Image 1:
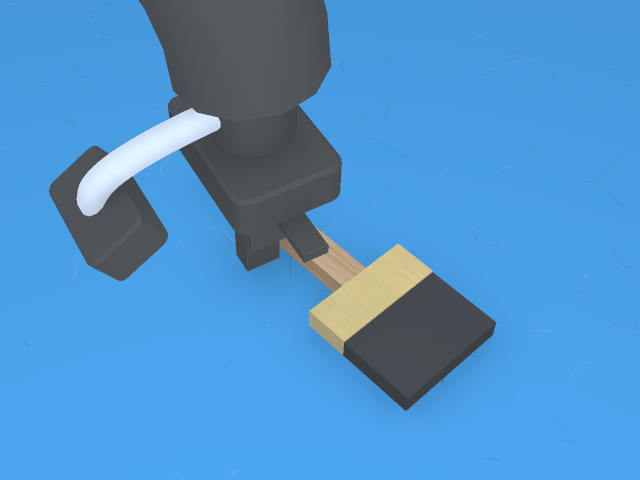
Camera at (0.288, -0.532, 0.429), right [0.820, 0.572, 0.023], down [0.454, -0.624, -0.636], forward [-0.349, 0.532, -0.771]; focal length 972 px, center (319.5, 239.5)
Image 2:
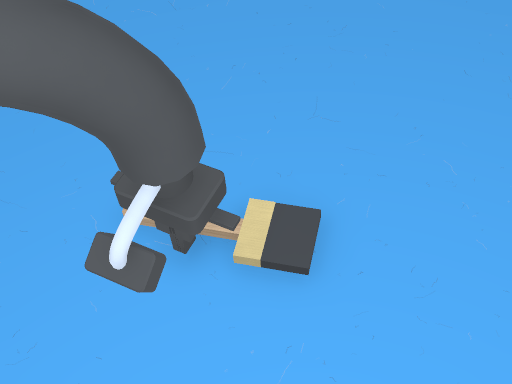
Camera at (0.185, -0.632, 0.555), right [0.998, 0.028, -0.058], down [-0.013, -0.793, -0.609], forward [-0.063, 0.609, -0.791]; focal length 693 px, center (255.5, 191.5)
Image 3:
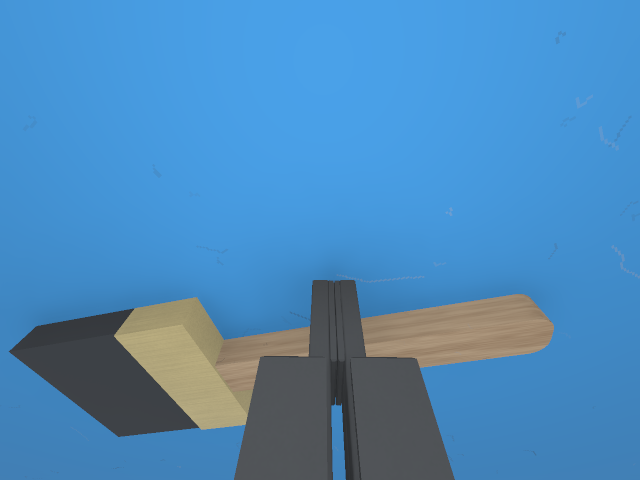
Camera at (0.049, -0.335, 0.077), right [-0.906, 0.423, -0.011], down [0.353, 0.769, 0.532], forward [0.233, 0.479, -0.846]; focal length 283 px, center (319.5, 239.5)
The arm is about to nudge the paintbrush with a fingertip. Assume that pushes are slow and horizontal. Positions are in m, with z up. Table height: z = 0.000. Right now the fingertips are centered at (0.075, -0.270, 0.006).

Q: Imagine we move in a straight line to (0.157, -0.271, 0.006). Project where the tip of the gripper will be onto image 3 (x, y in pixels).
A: (148, 362)

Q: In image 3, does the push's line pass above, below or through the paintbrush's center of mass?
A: Above it

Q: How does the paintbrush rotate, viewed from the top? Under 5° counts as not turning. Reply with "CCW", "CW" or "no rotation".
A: CCW
